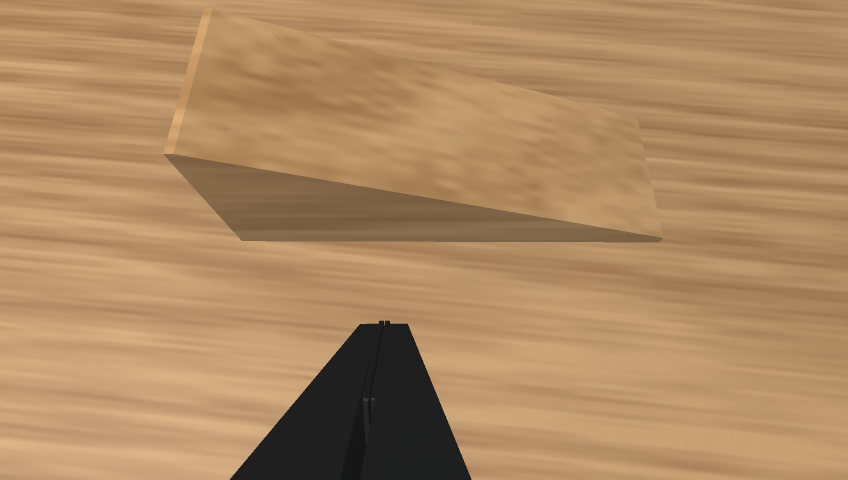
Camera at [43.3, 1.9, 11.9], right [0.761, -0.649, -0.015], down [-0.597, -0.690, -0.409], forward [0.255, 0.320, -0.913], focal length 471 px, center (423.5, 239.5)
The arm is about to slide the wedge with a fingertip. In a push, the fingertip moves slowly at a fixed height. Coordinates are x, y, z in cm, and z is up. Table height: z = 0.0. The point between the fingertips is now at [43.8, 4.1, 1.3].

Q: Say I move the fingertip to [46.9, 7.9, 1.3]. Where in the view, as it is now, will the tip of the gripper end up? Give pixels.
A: [386, 167]

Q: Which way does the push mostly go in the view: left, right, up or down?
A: up

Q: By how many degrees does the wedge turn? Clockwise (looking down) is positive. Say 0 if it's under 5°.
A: 0
